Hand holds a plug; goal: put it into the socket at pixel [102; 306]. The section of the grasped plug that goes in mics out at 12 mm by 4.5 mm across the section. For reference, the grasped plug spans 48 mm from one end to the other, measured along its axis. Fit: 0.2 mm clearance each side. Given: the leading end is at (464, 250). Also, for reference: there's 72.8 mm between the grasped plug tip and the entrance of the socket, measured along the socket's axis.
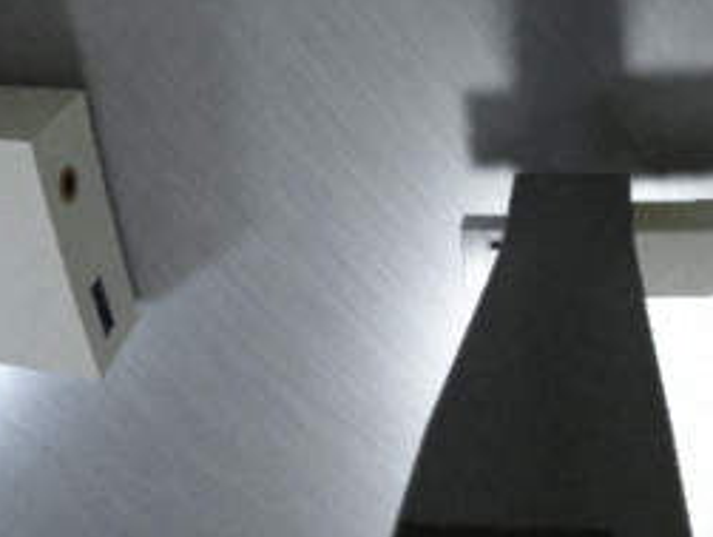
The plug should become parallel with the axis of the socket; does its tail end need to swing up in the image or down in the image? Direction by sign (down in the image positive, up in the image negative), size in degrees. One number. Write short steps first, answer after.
Leading end at (464, 250)
30 mm back along its center line: (644, 250)
If it were straight, that would be at (644, 252)
The difference has a component of 1.9 px up in the image
At about 5.95 px/mm, that's 1.9 / 5.95 = 0.3 mm
Its tail end leans asin(0.3 / 30) = 1° that way, so its leading end points down in the image
=> 1
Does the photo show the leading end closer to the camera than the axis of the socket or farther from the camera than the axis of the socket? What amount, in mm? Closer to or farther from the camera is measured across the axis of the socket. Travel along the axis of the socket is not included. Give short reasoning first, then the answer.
Leading end at (464, 250), socket at (102, 306)
Gap along the axis ≈ 72.8 mm
Pushed straight in, it lands at (77, 226)
Its miss has a component of 30.0 px closer to the camera
Scale that way ≈ 2.49 px/mm
Offset = 30.0 / 2.49 = 12.0 mm
=> closer, 12.0 mm
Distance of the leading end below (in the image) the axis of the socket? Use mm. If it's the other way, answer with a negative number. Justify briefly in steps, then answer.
Leading end at (464, 250), socket at (102, 306)
Gap along the axis ≈ 72.8 mm
Pushed straight in, it lands at (77, 226)
Its miss has a component of 77.0 px up in the image
Scale that way ≈ 5.24 px/mm
Offset = 77.0 / 5.24 = 14.7 mm
=> -14.7
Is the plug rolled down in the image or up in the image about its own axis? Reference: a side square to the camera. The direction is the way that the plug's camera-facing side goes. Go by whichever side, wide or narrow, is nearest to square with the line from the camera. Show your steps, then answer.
Across its leading end, its midline runs from (461, 220) to (467, 280)
Square to the camera, that would run from (464, 215) to (464, 286)
So it's rolled about 33° down in the image
=> down
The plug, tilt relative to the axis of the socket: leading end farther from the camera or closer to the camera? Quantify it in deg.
farther, 1 deg
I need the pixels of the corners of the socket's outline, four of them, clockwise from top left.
(100, 273), (115, 324), (105, 339), (89, 288)
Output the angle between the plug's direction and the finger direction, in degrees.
89 deg
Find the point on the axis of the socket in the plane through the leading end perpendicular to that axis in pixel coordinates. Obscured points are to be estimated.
(472, 335)
